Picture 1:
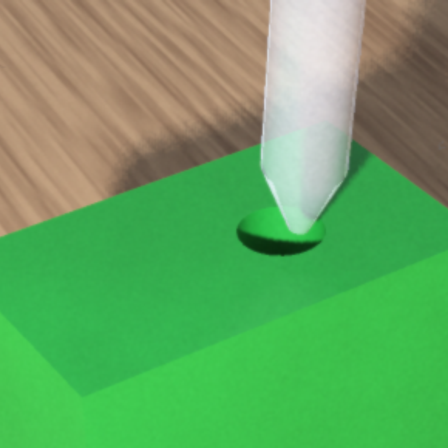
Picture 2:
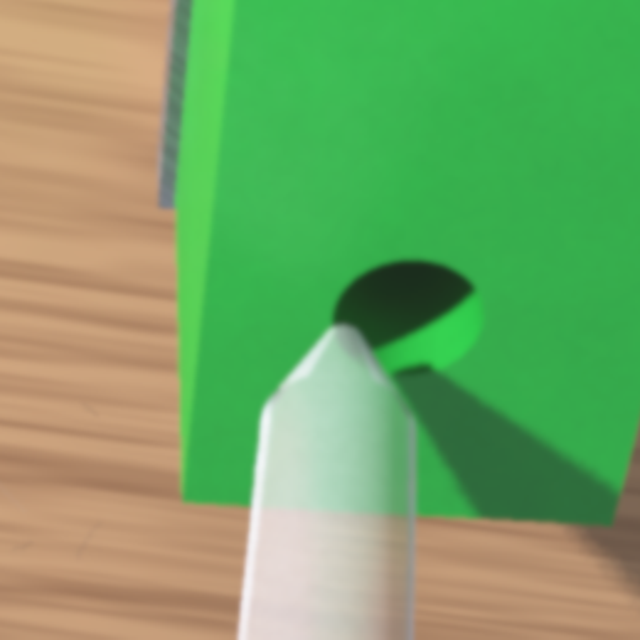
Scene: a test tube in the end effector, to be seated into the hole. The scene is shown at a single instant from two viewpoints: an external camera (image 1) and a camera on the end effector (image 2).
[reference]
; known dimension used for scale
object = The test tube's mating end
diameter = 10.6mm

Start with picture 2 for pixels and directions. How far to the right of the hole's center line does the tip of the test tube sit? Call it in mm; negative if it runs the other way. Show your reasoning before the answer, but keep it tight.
Tip at (344, 339), hole at (407, 318)
Gap along the axis ≈ 3.6 mm
Pushed straight in, it lands at (339, 306)
Its miss has a component of 65.2 px to the left
Scale that way ≈ 13.34 px/mm
Offset = 65.2 / 13.34 = 4.9 mm
Answer: -4.9

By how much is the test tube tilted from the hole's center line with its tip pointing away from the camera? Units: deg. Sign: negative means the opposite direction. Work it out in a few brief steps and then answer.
If it were straight, the test tube would be seen about 42° from end-on
It's seen about 41° from end-on
Its rear end leans 42 - 41 = 1° nearer to the camera, so its tip points further from the camera
Answer: 1

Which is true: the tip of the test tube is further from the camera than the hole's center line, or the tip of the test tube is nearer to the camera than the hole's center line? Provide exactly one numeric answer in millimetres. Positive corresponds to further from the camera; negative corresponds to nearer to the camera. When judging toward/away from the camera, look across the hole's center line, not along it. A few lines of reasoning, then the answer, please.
Picture 2: tip at (344, 339), hole at (407, 318)
Picture 1: tip at (299, 227), hole at (281, 230)
Let g be the gap along the axis, d the offset away from picture 2's camera, and s the offset to the right in picture 2
s ≈ -4.9 mm
In picture 2 it looks 0.8 mm out along the axis: 0.66 g + 0.75 d + 0.02 s = 0.8
In picture 1 it looks 2.2 mm across the axis (right is positive): 0.68 d - 0.74 s = 2.2
Solving: g = 3.7 mm, d = -2.1 mm
Answer: -2.1

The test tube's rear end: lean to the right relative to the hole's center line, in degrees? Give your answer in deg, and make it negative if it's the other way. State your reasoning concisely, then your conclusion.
Tip at (344, 339)
20 mm back along its center line: (332, 544)
If it were straight, that would be at (371, 549)
The difference has a component of 38.5 px to the left
At about 15.52 px/mm, that's 38.5 / 15.52 = 2.5 mm
Its rear end leans asin(2.5 / 20) = 7° that way, so its tip points to the right
Answer: -7
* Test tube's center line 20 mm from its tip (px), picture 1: (310, 92)
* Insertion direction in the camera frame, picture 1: [0.02, 0.73, 0.68]
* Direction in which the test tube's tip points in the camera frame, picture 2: [0.15, -0.48, 0.87]
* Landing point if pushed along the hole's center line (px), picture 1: (299, 251)
